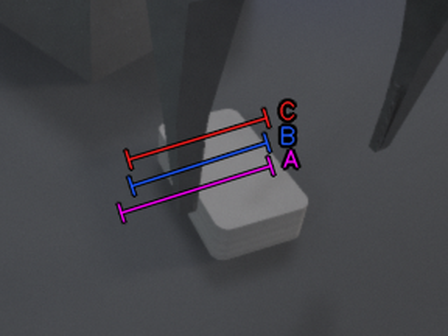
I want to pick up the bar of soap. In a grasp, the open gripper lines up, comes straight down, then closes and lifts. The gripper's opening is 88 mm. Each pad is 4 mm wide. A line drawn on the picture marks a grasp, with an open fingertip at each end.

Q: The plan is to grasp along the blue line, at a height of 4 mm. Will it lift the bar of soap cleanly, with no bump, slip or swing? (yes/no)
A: yes
